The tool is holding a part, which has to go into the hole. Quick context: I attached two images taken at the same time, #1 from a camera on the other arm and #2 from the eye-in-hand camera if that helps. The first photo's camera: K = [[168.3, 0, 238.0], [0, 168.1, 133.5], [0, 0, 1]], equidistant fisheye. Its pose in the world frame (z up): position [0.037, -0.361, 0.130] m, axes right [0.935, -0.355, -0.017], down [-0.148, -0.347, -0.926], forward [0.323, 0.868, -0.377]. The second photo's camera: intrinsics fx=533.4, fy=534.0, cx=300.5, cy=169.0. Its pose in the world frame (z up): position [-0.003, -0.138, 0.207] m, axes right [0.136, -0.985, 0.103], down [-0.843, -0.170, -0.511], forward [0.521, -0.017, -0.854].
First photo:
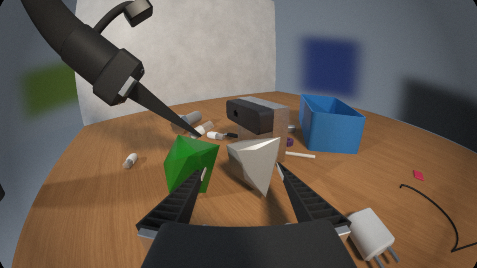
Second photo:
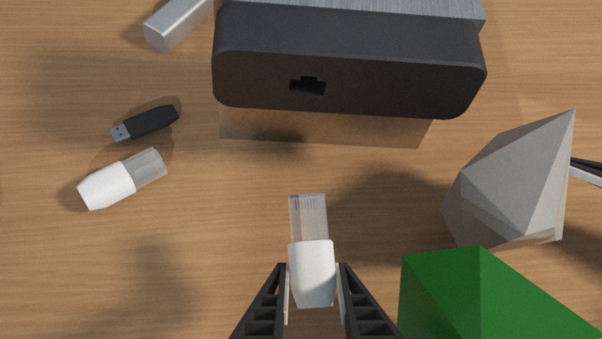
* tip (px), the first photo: (211, 123)
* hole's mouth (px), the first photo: (235, 113)
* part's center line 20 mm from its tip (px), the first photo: (199, 131)
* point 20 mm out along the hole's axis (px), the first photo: (222, 116)
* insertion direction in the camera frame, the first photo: [0.88, -0.20, 0.44]
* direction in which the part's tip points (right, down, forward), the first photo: [0.77, -0.50, 0.39]
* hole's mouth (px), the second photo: (307, 87)
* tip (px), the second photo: (306, 195)
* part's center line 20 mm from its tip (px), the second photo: (311, 258)
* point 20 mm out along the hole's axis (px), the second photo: (307, 135)
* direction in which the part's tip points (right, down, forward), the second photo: [-0.08, -0.97, 0.21]
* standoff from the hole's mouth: 37 mm
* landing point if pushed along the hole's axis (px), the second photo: (305, 103)
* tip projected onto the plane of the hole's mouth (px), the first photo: (235, 119)
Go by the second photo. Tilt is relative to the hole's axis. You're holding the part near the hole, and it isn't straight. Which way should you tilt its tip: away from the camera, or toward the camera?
away
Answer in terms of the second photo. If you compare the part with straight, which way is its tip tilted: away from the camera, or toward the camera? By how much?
Toward the camera, 18.5 degrees
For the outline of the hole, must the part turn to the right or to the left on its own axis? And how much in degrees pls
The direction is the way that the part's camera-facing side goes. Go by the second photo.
5.9° right
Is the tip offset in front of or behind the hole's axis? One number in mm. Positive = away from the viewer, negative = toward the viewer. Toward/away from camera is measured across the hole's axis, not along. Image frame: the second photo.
+9
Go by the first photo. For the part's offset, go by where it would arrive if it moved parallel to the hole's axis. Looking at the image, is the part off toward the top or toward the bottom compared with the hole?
It's off toward the bottom of the image.
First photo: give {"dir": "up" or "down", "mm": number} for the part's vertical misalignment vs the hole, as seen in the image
{"dir": "down", "mm": 8}
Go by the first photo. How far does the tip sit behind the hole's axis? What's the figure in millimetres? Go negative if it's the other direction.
+2
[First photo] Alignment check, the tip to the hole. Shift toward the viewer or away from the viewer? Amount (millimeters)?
2 mm toward
